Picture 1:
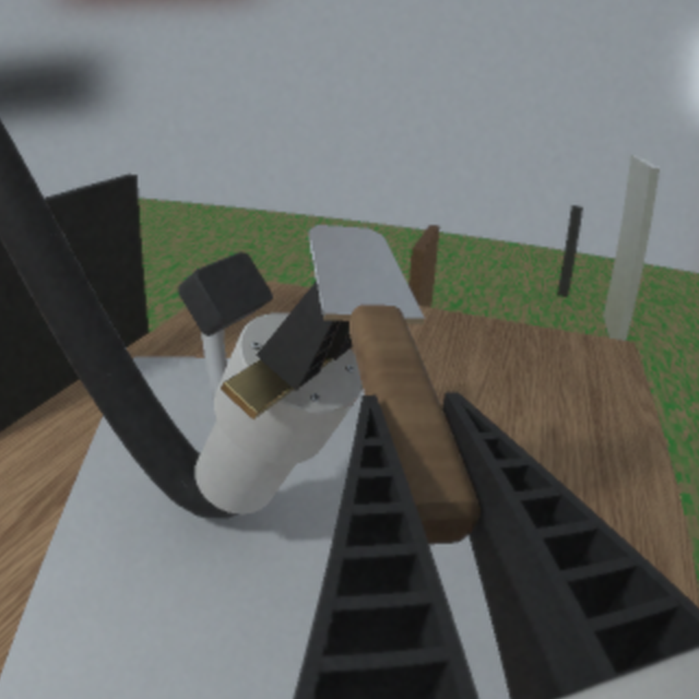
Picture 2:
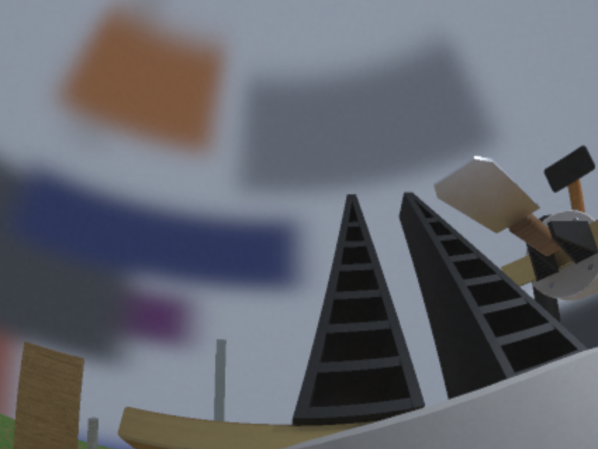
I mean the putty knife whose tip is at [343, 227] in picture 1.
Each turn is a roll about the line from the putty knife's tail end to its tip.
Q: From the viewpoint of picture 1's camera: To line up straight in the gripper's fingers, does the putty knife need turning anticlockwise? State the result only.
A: yes

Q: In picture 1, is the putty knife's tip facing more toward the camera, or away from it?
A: away
